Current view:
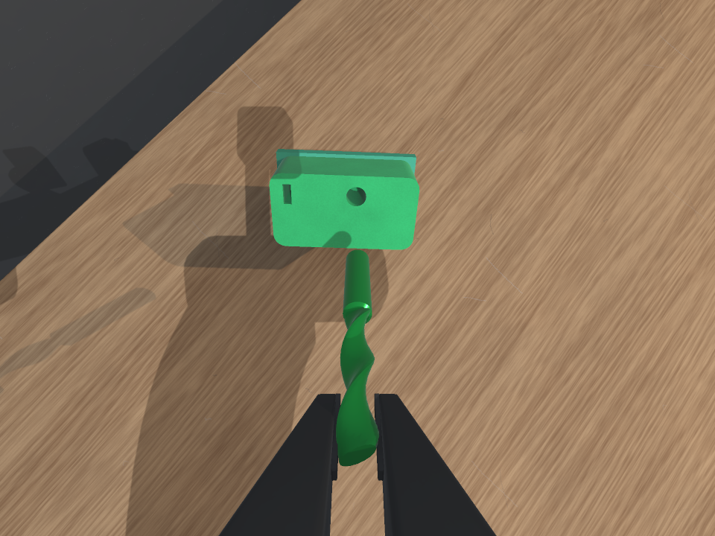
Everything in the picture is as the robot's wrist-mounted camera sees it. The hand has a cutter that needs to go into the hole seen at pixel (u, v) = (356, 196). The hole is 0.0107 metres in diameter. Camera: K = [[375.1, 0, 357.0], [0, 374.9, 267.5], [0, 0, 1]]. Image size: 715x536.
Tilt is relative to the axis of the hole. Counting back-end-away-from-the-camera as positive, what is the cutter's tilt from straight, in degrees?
-3 degrees

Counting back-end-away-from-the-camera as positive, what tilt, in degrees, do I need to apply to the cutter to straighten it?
3 degrees

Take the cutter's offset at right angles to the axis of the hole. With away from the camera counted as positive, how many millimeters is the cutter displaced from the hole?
13.7 mm

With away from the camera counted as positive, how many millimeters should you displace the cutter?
-13.7 mm

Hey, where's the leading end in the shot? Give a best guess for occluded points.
x=357, y=258

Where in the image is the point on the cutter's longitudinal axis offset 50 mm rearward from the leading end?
x=357, y=326

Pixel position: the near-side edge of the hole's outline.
x=356, y=187

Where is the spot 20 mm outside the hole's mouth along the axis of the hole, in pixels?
x=356, y=211

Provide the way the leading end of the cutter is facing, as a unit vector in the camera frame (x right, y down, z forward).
[0.00, -0.48, 0.88]

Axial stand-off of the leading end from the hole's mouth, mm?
42.4 mm

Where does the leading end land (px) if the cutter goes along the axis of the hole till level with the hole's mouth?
x=357, y=220

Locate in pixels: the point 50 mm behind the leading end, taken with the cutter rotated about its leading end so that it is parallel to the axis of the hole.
x=357, y=332
